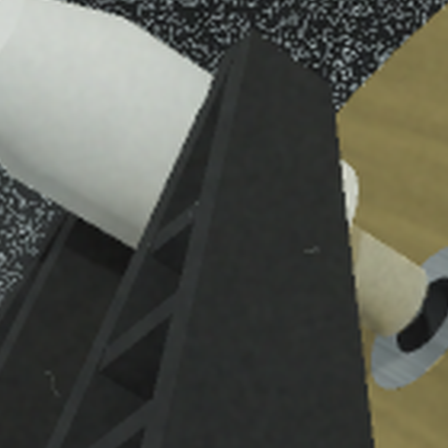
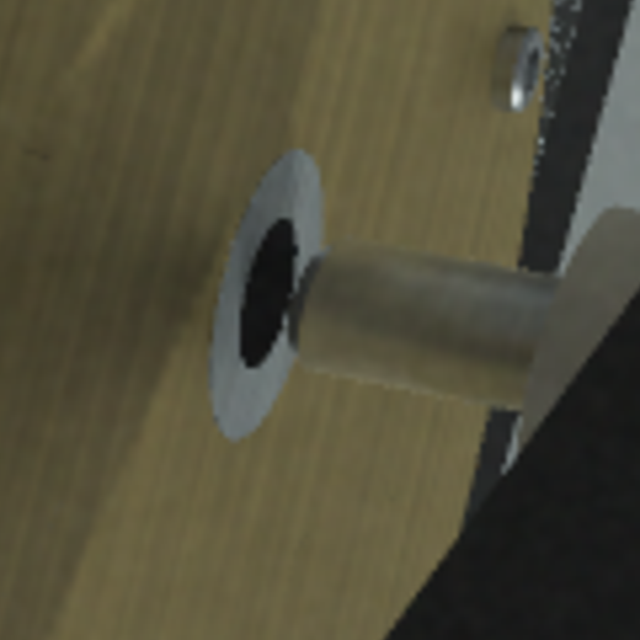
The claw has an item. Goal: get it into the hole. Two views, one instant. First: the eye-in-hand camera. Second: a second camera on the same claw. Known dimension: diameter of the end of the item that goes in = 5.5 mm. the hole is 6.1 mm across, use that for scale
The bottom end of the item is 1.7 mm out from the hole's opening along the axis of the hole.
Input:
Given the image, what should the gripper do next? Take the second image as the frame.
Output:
Swing the item's back end 5° toward the top of the picture, pivoting on its tip. Then slide it straight in.
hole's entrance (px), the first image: [426, 314]
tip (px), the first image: [408, 306]
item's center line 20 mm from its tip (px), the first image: [199, 176]
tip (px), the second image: [308, 298]
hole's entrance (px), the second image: [267, 292]
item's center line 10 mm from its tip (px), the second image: [552, 346]
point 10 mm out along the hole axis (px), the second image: [518, 319]
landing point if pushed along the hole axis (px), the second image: [265, 293]
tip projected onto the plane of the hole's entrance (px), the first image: [425, 317]
